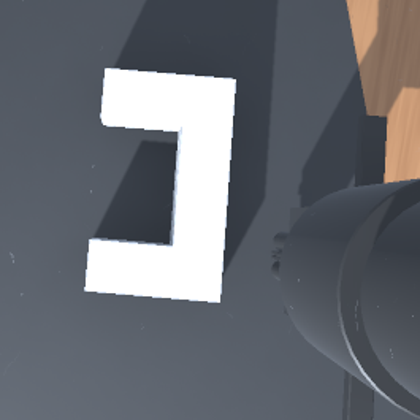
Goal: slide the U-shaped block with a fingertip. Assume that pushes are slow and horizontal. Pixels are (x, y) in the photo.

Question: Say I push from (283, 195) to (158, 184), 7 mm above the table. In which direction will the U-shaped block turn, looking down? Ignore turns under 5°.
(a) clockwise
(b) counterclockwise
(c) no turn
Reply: c
